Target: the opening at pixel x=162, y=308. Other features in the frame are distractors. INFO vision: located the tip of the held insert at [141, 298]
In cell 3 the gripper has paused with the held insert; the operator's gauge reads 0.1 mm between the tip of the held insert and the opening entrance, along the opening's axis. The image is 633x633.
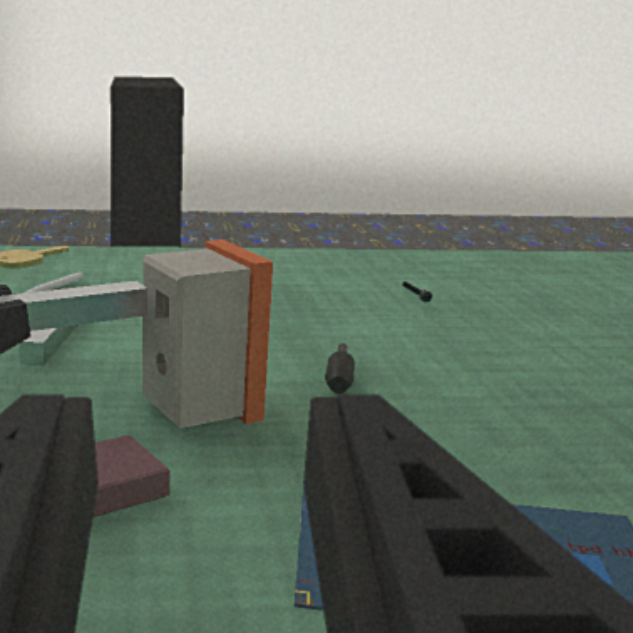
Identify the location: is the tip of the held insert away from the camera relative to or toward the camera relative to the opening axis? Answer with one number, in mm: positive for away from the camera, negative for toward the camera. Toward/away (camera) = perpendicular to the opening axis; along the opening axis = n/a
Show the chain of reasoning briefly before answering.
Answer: Leading end at [141, 298], opening at [162, 308]
Gap along the axis ≈ 0.1 mm
Pushed straight in, it lands at [142, 298]
Its miss has a component of 18.5 px away from the camera
Scale that way ≈ 1.27 px/mm
Offset = 18.5 / 1.27 = 14.6 mm
Final answer: 14.6
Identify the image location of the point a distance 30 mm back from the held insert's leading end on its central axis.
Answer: [52, 309]
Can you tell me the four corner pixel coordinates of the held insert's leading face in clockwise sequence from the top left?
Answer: [136, 280], [147, 288], [147, 315], [135, 307]
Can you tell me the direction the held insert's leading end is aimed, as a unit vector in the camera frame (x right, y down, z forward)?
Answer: [0.88, -0.13, 0.45]
